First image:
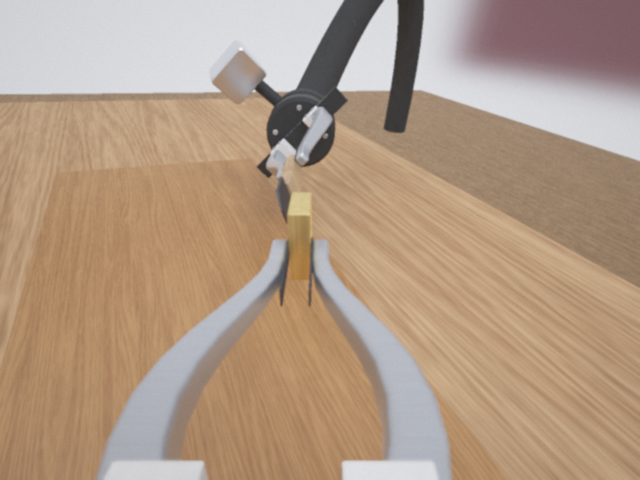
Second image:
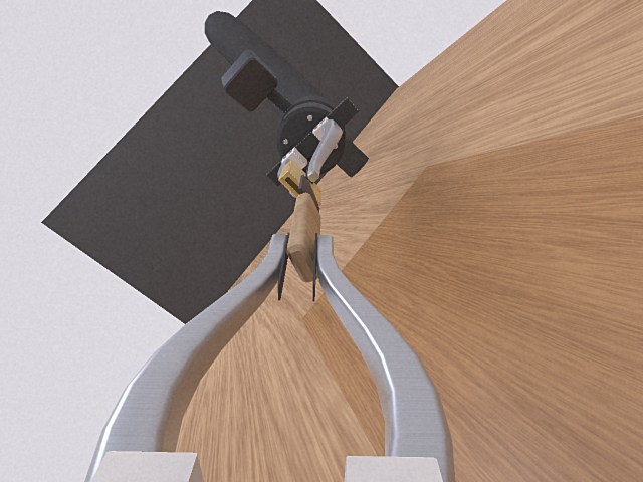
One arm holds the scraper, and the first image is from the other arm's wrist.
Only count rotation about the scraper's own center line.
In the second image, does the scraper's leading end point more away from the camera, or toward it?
away
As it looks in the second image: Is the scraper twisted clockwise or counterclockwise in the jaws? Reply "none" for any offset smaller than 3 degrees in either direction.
counterclockwise
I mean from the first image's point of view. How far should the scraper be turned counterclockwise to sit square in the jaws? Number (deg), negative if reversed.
24
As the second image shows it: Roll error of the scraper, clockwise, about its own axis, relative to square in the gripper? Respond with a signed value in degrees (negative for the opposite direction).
-24
